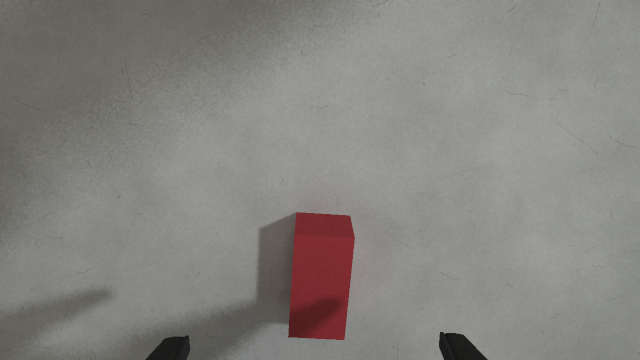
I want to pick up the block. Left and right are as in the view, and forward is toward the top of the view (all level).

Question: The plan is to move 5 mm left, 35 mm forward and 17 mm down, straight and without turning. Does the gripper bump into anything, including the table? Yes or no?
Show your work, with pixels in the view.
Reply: Path of the gripper's tip: [314, 340] to [296, 203]
Height above the table: 67 mm to 51 mm
Nothing is in the way.
Answer: No
